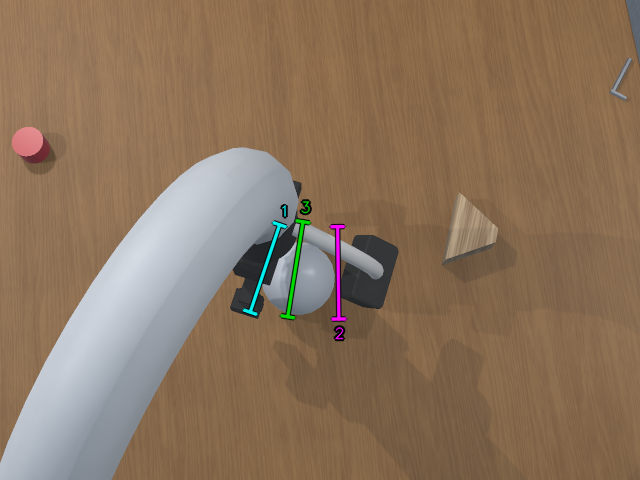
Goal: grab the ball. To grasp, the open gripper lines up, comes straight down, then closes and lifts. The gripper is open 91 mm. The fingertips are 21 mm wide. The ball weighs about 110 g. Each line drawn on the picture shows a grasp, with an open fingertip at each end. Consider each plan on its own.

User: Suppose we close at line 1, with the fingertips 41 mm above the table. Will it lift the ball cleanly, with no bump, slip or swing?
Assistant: No

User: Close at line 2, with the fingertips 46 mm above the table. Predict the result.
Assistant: It slips out as the fingers close.
